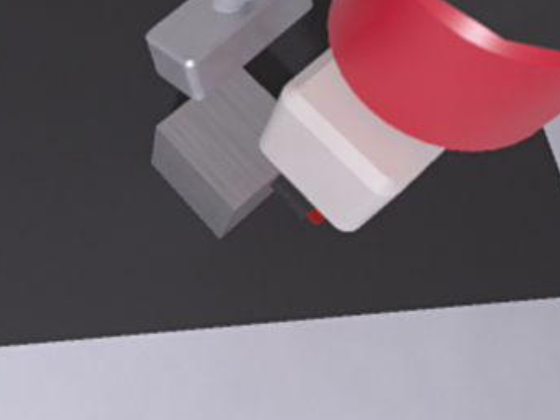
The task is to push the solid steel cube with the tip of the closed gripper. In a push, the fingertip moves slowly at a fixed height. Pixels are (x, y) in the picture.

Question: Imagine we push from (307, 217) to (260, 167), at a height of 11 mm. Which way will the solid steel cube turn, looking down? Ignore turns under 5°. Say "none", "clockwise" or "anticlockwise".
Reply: anticlockwise
